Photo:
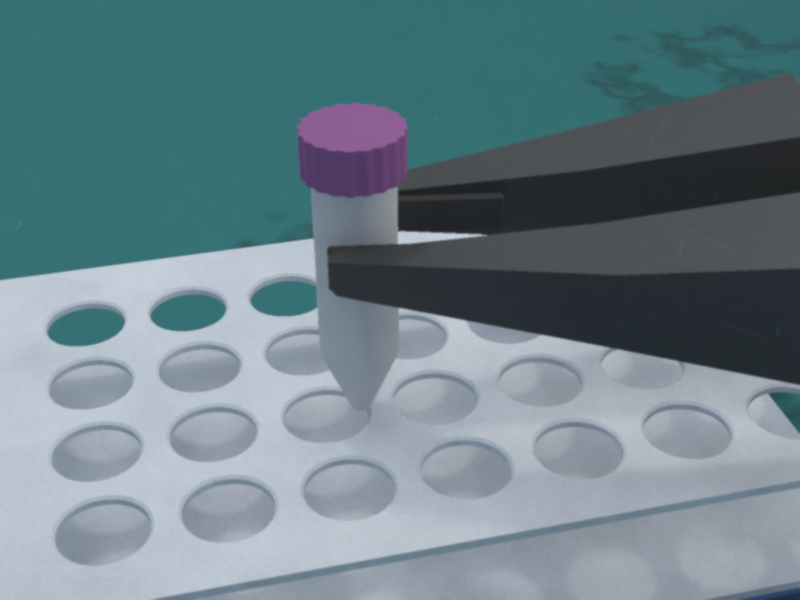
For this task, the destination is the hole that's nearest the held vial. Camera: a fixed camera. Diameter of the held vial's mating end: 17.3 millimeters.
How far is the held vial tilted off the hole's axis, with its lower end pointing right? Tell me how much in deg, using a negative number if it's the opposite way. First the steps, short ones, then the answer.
Lower end at [361, 405]
50 mm back along its center line: [354, 209]
If it were straight, that would be at [354, 209]
The difference has a component of 0.0 px left
At about 4.95 px/mm, that's 0.0 / 4.95 = 0.0 mm
Its top leans asin(0.0 / 50) = 0° that way
Final answer: 0
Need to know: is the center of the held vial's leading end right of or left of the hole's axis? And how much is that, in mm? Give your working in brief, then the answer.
Lower end at [361, 405], hole at [325, 413]
Gap along the axis ≈ 1.6 mm
Pushed straight in, it lands at [361, 410]
Its miss has a component of 35.9 px right
Scale that way ≈ 4.49 px/mm
Offset = 35.9 / 4.49 = 8.0 mm
Final answer: Right, 8.0 mm
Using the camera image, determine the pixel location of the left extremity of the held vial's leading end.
[351, 405]
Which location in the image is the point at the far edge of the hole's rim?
[325, 387]
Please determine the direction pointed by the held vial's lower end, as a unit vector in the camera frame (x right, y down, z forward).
[0.01, 0.83, 0.55]
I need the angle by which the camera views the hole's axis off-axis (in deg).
52°
